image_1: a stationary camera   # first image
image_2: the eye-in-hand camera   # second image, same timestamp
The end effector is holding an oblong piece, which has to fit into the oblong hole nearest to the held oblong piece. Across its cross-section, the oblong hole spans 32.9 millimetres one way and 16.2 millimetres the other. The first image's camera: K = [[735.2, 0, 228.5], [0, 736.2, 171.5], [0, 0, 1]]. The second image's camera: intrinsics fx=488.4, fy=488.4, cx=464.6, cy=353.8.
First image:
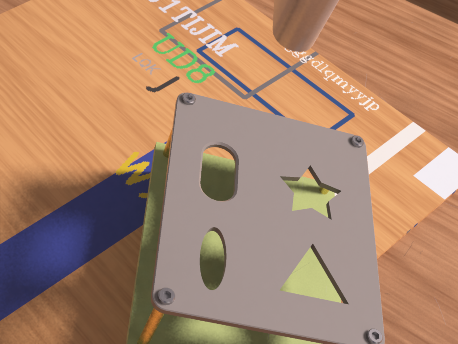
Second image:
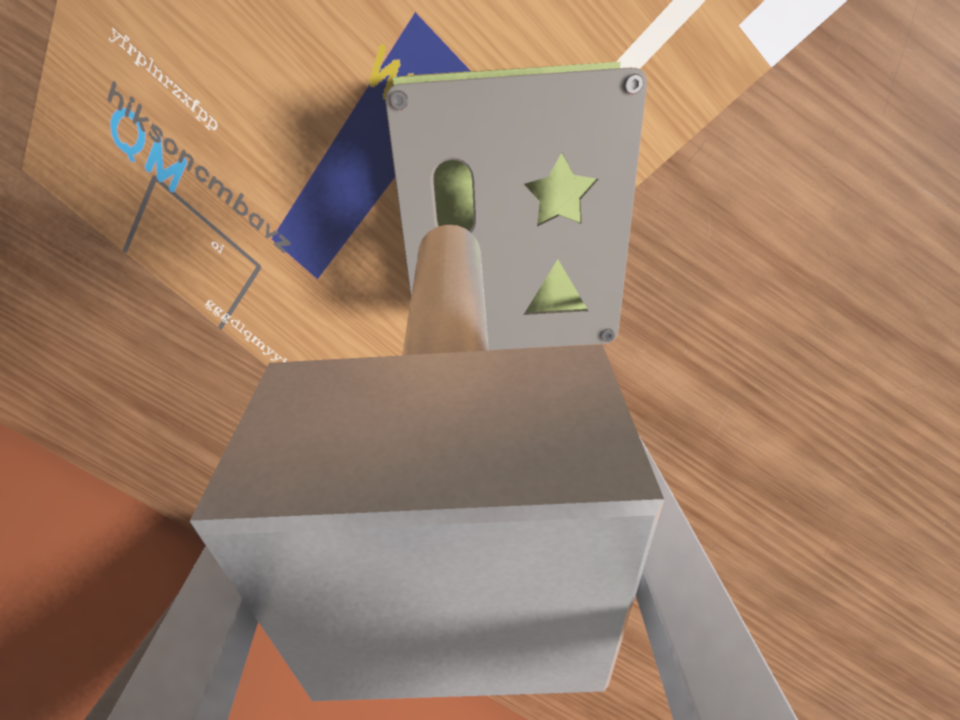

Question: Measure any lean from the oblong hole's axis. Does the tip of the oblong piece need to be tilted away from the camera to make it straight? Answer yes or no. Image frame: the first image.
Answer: no

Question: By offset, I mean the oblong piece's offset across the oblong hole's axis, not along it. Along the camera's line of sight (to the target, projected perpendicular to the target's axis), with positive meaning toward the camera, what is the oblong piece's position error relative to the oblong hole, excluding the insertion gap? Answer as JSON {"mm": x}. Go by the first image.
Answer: {"mm": -1.3}

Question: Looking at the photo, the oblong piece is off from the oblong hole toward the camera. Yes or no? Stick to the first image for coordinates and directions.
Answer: No
